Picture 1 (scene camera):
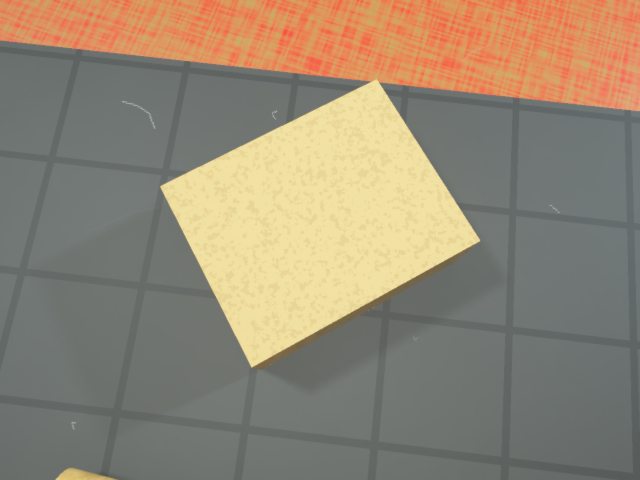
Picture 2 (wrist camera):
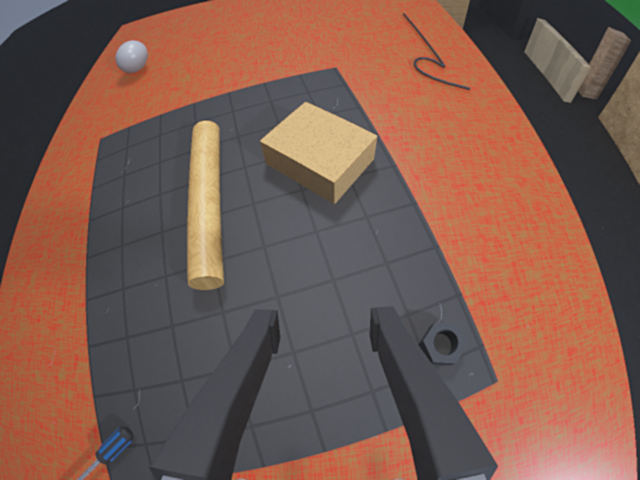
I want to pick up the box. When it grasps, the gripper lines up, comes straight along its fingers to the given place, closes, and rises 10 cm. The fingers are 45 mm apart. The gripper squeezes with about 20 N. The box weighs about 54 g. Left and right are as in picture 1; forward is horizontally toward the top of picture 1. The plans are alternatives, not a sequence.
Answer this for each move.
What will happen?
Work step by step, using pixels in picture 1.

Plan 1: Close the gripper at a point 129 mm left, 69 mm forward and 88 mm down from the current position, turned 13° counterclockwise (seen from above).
Open fingertips: [433, 295] and [448, 184]
Their height above the table: 14 mm
Way in: clear.
The fingers overlap it by 21 mm from their tips.
They meet a corner or a slope.
That's too steep for friction to hold.
Answer: It slips out as the fingers close.

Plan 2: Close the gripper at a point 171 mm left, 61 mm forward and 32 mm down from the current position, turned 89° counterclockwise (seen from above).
Open fingertips: [267, 181] and [414, 244]
Their height above the table: 70 mm
Way in: clear.
Between the pads: nothing. They close 42 mm to the side of it.
Answer: The fingers miss it, and close on air.
